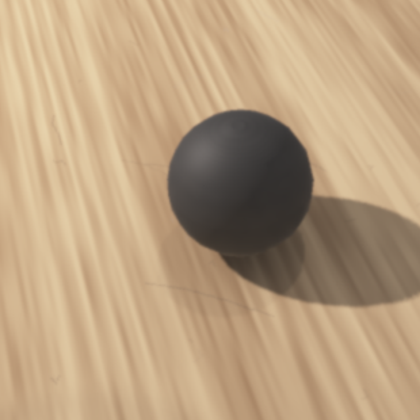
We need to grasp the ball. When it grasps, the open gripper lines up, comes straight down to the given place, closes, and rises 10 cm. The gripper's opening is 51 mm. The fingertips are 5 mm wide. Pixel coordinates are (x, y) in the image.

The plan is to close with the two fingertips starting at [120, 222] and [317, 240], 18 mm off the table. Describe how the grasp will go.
A finger catches its edge, and pushes it aside.
